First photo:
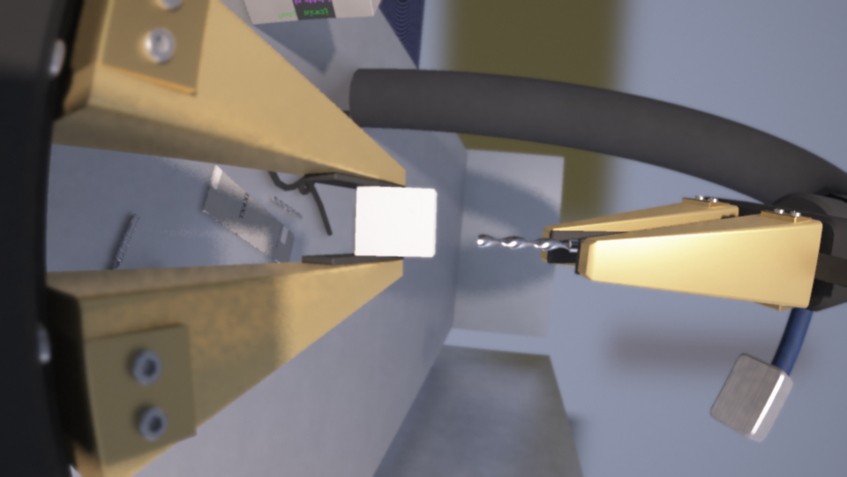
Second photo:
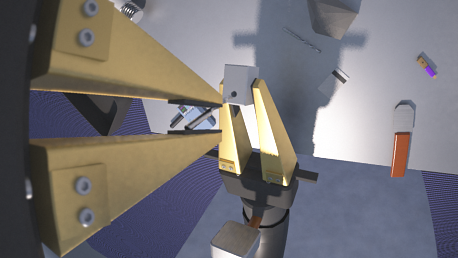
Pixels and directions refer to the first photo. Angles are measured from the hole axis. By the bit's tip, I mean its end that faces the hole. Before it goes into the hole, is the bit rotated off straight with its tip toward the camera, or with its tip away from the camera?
It's rotated with its tip away from the camera.
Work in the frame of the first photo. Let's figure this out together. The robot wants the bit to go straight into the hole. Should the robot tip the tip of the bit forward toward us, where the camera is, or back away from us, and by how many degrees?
Forward toward us, 14 degrees.
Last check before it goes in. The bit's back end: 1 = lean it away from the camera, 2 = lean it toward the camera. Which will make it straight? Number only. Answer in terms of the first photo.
1
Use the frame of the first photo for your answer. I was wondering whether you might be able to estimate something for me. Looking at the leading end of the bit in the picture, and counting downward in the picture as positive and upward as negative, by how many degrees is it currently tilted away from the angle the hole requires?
-2°
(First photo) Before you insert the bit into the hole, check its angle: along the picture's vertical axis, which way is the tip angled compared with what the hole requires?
Up
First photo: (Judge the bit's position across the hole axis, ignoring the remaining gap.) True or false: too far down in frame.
True
